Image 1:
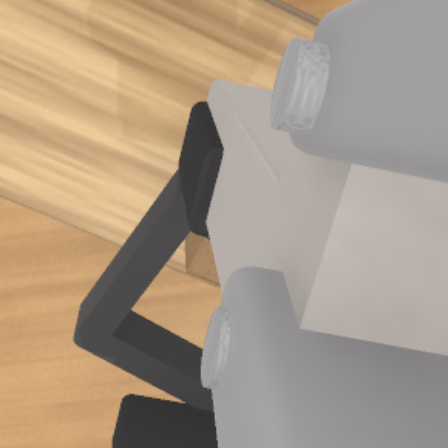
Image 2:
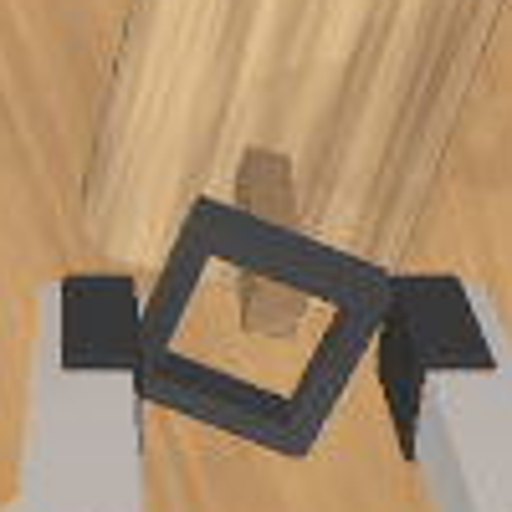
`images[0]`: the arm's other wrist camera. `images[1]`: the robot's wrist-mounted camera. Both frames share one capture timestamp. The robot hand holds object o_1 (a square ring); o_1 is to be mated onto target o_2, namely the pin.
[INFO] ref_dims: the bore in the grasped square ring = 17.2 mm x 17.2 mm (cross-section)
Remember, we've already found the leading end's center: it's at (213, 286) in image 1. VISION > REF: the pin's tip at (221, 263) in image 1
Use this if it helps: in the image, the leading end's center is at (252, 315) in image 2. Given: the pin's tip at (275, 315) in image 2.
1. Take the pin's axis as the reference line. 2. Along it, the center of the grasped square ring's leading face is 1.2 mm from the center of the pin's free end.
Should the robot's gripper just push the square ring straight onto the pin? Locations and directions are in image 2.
Not yet. Swing the square ring's back end 4 deg right and 2 deg farther from the camera, pivoting on its leading end. Turn it 7 deg counterclockwise, as seen from its back end. Then slide it straight on.
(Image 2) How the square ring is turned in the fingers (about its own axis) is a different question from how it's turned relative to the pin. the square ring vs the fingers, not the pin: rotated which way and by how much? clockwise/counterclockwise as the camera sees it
clockwise, 20°
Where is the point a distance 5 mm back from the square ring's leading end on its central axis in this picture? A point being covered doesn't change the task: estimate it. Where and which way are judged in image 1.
(213, 310)
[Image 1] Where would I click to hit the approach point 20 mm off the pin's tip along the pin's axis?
(233, 355)
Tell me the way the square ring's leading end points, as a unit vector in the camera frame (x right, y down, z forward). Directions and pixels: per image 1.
[0.08, -0.51, 0.86]
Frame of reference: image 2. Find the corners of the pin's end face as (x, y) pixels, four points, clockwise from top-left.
(260, 291), (303, 301), (289, 338), (247, 328)
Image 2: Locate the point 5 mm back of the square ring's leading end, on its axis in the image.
(250, 336)
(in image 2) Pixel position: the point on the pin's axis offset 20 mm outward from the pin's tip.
(283, 406)
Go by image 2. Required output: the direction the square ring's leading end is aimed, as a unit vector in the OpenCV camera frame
[0.15, -0.50, 0.85]
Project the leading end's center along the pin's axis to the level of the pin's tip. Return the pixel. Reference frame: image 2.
(252, 310)
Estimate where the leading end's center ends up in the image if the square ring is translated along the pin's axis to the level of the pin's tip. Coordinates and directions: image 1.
(212, 281)
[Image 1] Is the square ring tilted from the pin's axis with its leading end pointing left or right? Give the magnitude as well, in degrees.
Right, 3 deg
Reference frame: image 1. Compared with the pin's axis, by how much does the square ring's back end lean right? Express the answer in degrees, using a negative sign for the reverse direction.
-3
